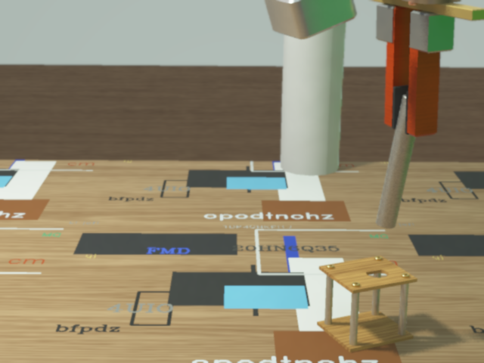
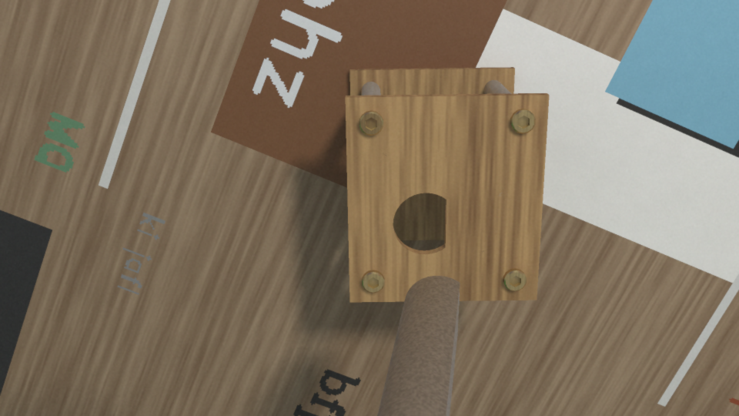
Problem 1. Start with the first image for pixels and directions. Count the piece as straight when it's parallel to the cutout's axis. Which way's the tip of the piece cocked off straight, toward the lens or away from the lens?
Away

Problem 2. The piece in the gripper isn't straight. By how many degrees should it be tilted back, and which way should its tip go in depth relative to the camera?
6°, tip toward the camera

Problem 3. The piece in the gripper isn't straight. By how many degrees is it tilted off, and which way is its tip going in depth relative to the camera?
6°, tip away from the camera

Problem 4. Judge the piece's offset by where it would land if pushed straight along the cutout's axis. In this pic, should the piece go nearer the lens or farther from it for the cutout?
Nearer

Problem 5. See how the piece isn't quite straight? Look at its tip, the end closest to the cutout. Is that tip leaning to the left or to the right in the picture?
Left

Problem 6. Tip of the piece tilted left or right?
Left

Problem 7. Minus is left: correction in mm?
-3 mm

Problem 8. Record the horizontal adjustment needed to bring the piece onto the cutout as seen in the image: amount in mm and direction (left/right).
3 mm left
